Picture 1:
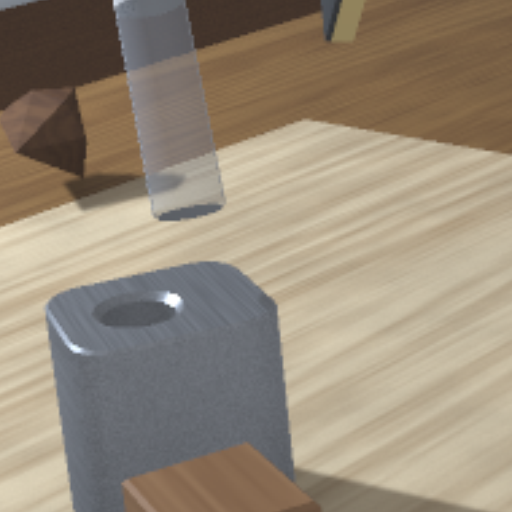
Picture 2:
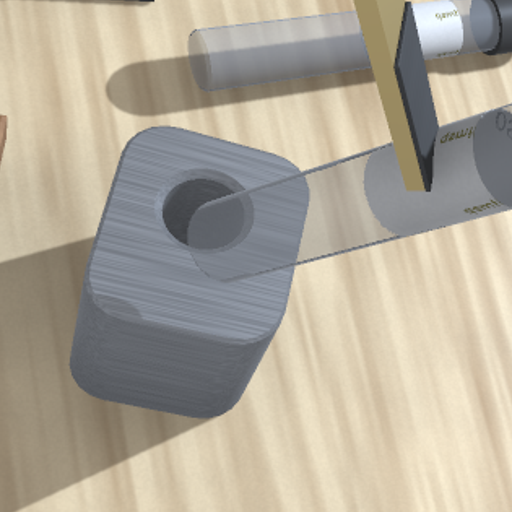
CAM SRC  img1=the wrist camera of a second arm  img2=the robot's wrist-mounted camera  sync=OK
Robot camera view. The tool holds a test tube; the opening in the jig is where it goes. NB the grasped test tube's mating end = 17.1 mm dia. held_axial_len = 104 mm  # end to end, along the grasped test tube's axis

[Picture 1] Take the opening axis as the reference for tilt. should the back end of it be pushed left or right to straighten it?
right

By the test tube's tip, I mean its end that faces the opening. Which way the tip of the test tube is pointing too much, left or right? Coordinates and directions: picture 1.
It points too much to the right.

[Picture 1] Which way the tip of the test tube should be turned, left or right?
It should be turned to the left.

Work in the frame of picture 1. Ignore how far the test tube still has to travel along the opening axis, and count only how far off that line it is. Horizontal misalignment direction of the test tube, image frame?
right

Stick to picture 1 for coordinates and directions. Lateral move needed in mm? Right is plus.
-14 mm

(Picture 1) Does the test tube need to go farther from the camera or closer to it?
Closer to the camera, by 8 mm.

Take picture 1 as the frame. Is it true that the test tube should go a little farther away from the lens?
No

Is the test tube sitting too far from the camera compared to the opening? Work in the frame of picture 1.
Yes

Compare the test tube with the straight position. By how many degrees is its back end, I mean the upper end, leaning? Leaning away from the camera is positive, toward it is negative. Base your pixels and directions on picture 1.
+30°

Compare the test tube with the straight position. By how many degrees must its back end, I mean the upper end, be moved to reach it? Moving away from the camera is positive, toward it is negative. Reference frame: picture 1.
-30°
